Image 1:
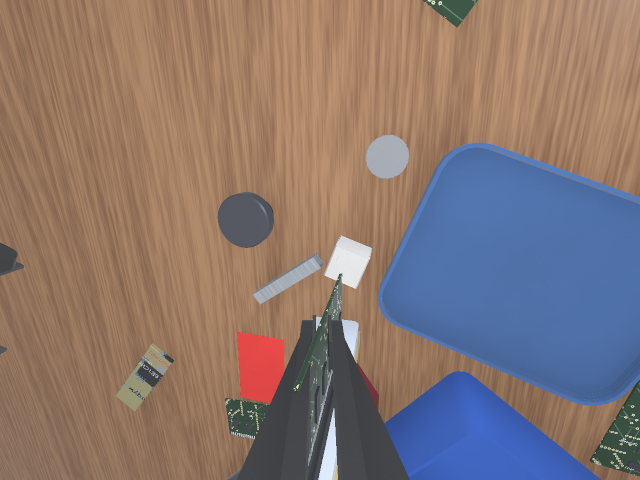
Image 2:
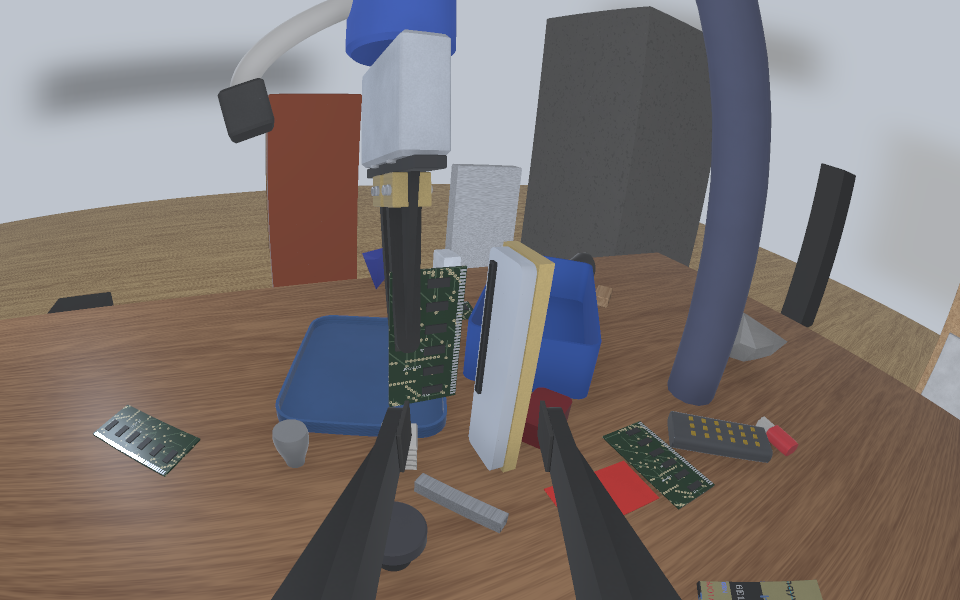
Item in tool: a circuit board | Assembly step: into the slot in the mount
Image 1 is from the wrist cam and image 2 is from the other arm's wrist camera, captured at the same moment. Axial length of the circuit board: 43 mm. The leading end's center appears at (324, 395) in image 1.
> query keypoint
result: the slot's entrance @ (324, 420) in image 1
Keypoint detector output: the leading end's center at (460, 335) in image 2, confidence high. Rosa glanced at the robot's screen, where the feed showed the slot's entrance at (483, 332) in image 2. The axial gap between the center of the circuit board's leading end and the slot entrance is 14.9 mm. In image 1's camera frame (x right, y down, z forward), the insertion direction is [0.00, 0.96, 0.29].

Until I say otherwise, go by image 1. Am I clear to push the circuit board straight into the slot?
Yes. It's lined up and straight, so guide it straight in.

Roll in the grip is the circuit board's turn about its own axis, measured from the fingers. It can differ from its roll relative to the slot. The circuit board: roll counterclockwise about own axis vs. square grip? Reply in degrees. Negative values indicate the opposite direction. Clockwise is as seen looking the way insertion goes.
-12
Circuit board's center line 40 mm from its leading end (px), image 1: (325, 319)
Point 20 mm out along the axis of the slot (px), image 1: (325, 386)
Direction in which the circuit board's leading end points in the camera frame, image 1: [0.00, 0.96, 0.29]
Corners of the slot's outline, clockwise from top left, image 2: (489, 265), (491, 266), (477, 390), (475, 388)
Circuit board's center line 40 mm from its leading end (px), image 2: (394, 344)
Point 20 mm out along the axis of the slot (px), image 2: (452, 336)
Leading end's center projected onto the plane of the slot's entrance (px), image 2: (483, 331)
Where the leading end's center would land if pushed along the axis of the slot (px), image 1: (324, 421)
